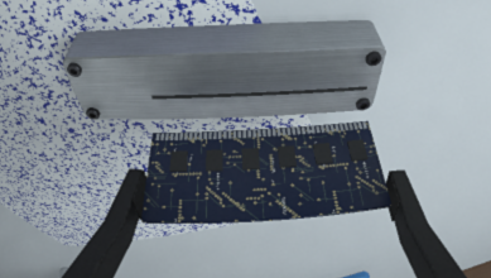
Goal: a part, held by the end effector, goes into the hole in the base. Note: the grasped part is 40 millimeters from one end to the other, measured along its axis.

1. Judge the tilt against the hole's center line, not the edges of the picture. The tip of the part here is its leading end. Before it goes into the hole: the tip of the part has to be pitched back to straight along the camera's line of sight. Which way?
Away from the lens
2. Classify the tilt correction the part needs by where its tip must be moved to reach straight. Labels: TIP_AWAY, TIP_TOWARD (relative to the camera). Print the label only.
TIP_AWAY
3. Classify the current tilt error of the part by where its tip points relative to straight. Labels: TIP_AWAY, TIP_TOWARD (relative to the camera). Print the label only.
TIP_TOWARD
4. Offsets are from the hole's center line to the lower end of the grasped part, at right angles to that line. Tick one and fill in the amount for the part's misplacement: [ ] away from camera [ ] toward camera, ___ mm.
Away from camera, 10 mm
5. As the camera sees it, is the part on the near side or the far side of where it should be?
the far side
